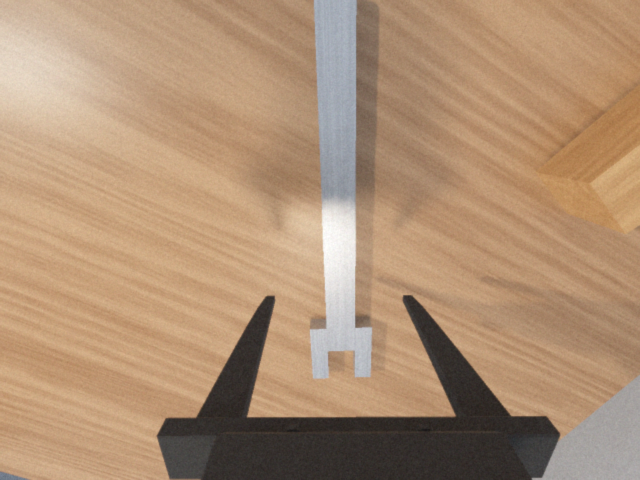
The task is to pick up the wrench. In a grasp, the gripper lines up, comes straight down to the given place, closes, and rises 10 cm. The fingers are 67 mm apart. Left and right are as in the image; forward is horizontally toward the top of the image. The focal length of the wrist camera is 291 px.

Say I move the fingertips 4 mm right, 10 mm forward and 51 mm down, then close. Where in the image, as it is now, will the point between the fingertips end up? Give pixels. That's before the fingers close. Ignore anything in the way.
(339, 242)

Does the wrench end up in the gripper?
Yes.

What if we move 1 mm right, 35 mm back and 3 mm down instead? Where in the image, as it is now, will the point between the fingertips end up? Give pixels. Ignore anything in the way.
(339, 346)

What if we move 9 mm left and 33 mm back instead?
(321, 347)

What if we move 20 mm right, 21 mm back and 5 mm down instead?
(373, 324)

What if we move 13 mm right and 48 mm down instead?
(353, 258)

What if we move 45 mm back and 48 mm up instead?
(343, 448)

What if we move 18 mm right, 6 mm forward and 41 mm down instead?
(362, 255)
